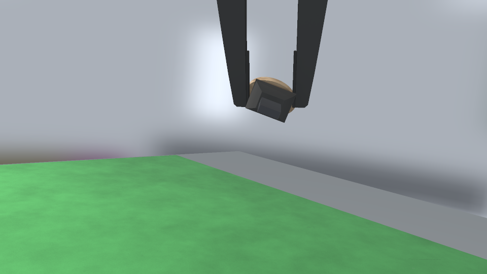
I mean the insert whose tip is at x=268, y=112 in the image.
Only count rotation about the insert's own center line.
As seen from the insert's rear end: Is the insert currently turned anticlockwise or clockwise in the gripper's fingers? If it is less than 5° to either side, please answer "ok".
Anticlockwise
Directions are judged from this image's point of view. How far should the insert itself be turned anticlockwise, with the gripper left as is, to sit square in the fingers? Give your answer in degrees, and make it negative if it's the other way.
+21
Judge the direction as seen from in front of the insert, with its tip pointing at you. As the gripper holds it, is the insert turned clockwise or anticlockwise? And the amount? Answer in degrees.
21° clockwise
